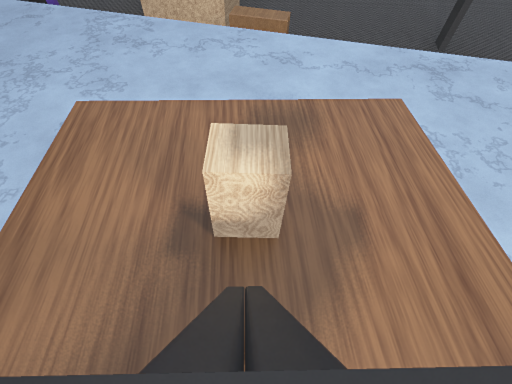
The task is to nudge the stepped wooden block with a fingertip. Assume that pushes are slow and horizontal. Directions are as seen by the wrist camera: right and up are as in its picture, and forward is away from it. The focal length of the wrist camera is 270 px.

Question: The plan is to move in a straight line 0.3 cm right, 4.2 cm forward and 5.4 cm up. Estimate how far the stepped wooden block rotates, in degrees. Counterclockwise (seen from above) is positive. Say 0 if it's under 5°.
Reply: 0
